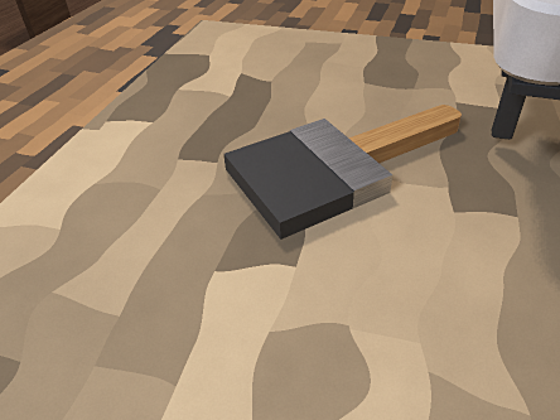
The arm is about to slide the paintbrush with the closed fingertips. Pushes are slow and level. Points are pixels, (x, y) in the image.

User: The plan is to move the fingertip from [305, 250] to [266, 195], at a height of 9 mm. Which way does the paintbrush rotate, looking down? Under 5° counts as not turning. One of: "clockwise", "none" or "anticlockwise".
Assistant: clockwise
